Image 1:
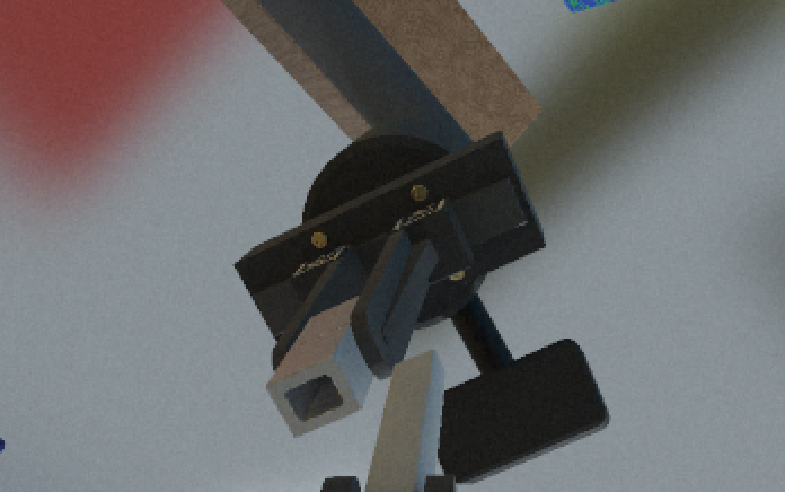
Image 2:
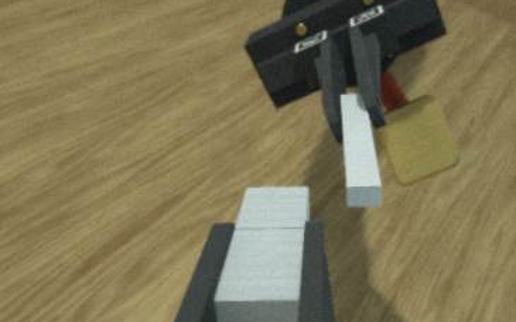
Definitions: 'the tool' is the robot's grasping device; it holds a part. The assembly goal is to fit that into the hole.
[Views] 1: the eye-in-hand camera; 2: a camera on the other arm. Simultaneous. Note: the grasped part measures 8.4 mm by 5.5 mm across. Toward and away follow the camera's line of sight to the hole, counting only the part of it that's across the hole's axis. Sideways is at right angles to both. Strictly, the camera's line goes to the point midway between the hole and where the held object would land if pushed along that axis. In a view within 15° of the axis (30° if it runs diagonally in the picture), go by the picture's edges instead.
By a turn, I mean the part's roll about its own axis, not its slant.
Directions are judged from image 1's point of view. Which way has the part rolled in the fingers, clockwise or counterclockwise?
Counterclockwise
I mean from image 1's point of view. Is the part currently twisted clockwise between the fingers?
No
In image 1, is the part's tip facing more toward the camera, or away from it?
Away
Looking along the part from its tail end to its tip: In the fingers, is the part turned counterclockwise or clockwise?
Counterclockwise
